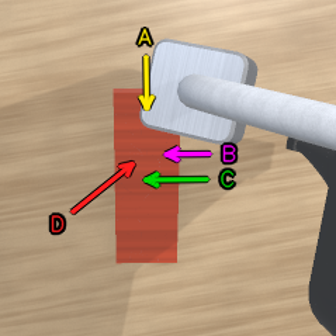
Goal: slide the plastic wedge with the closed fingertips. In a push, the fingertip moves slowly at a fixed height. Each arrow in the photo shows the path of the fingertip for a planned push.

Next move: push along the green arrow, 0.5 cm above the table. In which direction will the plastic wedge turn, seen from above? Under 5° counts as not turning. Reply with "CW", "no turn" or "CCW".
CW

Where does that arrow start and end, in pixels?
From [207, 179] to [146, 179]
